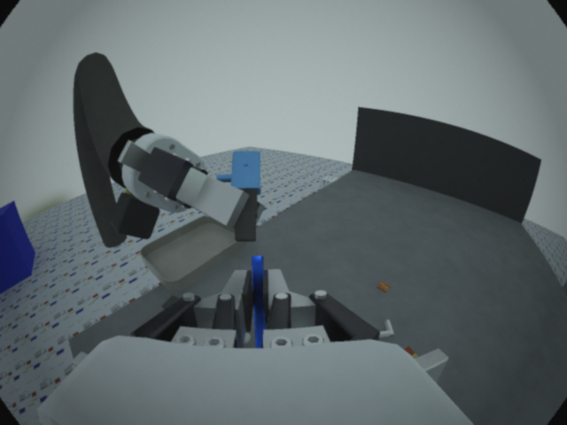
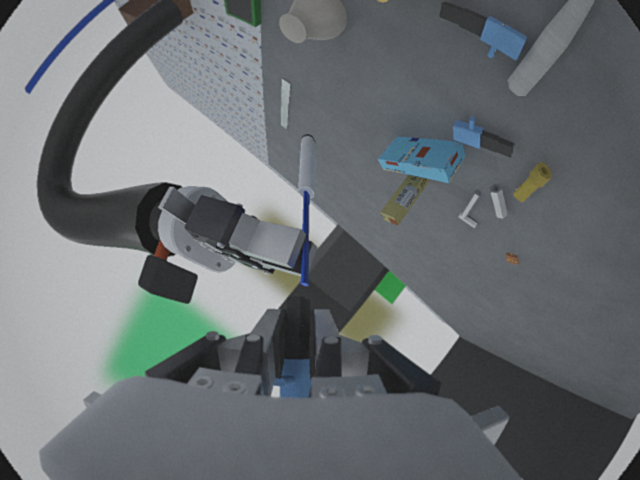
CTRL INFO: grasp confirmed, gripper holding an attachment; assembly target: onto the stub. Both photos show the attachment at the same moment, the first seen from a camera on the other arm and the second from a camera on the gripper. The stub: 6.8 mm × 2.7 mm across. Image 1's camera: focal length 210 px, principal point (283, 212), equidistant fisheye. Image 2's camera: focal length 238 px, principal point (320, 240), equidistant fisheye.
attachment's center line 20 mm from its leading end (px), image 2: (298, 337)
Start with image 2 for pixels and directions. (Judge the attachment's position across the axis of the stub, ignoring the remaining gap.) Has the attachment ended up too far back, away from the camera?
No
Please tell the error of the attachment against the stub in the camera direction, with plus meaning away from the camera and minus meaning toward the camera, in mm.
-5.9 mm
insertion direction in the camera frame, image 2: [-0.01, -0.90, 0.44]
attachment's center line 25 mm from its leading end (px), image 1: (245, 200)
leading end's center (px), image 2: (298, 298)
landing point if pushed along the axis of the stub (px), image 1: (246, 256)
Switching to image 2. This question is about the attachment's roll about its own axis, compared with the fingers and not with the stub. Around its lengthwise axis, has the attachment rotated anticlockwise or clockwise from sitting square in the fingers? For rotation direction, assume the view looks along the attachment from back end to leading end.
anticlockwise
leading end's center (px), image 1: (245, 240)
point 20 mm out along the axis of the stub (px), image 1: (256, 222)
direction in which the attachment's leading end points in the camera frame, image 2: [-0.01, -0.90, 0.44]
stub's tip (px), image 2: (304, 284)
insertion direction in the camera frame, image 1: [0.05, 0.96, -0.28]
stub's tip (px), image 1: (257, 256)
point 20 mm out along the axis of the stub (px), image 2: (304, 320)
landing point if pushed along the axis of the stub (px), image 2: (299, 281)
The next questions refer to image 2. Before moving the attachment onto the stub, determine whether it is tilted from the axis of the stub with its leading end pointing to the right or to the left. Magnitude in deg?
0°
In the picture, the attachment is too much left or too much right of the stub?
Too much left
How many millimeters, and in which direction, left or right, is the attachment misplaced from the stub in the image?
2.9 mm, left
